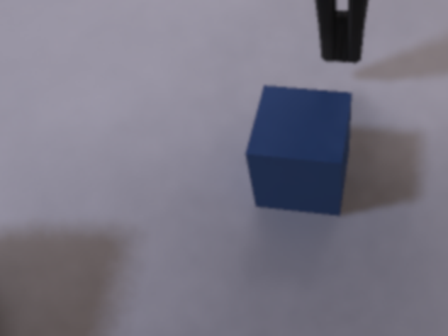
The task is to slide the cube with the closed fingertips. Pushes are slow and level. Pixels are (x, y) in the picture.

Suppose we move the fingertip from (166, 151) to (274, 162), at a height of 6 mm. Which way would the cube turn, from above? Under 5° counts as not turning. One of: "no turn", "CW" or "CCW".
no turn

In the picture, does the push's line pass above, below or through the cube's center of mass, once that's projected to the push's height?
Through it

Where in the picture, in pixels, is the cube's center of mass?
(302, 151)

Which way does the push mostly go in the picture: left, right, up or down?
right
